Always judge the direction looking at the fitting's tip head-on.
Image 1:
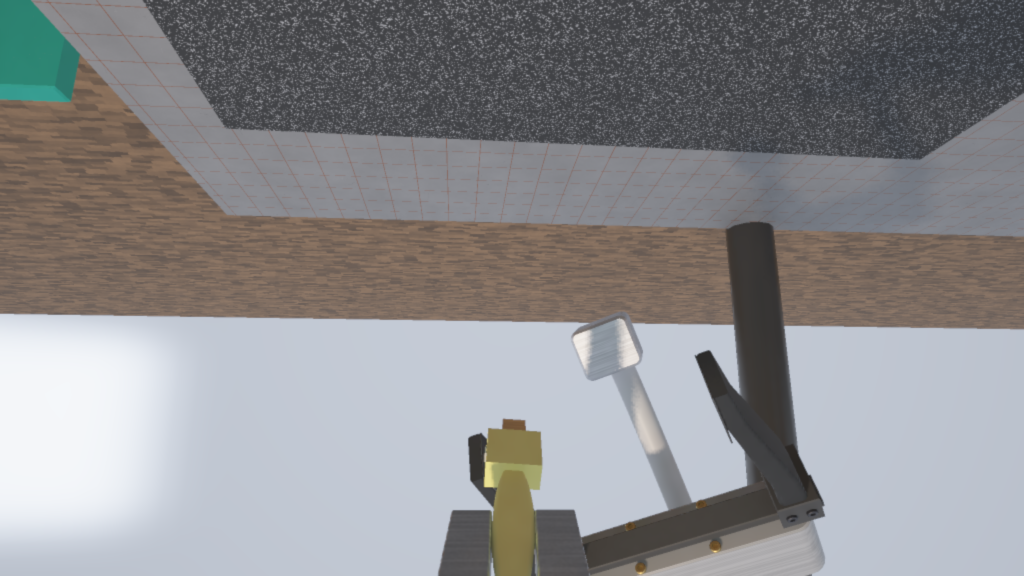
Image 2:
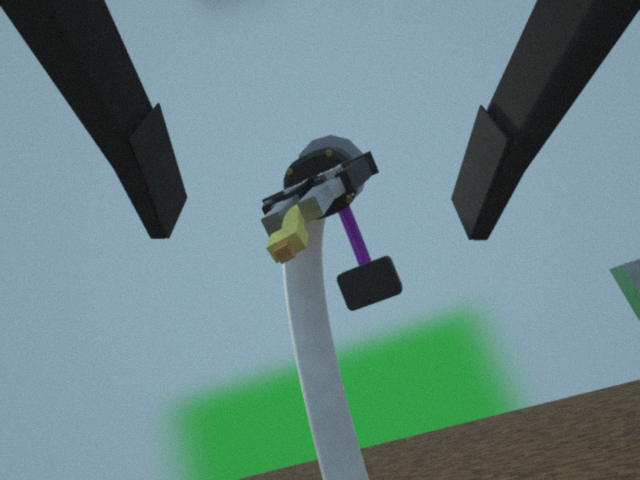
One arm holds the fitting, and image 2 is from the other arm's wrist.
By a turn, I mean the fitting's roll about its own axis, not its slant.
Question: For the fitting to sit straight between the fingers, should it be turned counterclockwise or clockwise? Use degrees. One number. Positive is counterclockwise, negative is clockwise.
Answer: -5

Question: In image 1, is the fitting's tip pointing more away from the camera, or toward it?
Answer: away
